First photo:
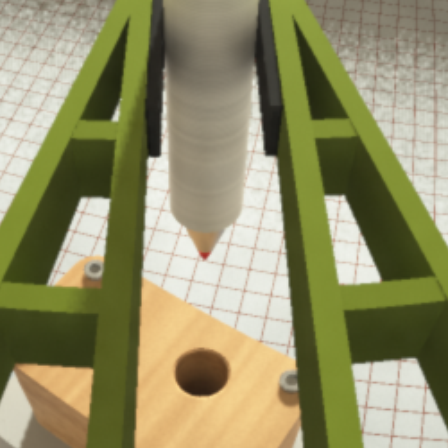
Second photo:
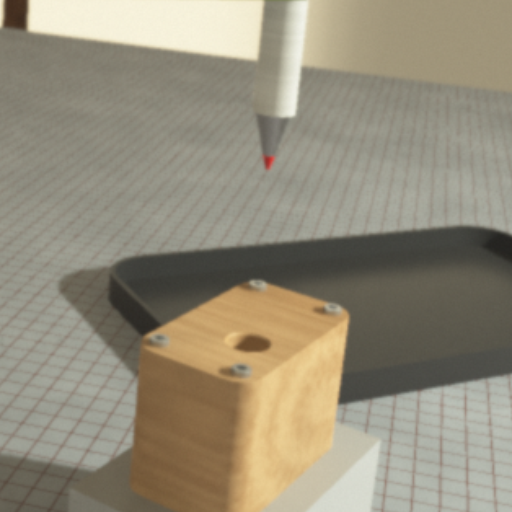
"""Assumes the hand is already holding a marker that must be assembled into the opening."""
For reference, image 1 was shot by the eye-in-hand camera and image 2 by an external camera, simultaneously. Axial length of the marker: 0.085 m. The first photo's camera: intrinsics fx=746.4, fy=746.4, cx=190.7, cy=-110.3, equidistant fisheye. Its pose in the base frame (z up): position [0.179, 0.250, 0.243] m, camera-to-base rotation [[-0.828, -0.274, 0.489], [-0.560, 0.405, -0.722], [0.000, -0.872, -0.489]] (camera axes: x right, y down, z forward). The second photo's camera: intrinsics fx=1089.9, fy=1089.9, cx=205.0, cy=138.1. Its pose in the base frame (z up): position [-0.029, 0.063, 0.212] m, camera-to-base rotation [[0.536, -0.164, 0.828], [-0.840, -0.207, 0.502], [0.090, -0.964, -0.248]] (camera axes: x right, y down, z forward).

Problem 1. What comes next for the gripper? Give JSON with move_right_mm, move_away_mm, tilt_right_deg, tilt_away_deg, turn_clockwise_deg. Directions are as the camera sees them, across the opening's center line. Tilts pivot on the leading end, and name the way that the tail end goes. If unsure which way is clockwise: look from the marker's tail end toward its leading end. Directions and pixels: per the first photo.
{"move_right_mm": 0.0, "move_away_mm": -0.1, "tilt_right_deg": 0, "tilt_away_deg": 0, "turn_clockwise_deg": 0}
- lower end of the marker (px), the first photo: x=204, y=256
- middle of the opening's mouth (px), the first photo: x=201, y=372
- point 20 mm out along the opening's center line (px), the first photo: x=202, y=334
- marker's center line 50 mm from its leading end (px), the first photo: x=210, y=31
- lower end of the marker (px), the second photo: x=267, y=169
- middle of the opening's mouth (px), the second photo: x=248, y=342
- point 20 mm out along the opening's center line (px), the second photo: x=255, y=273
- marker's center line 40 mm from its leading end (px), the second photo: x=283, y=17
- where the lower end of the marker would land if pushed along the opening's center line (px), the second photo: x=248, y=342
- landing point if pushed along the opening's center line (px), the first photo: x=201, y=372
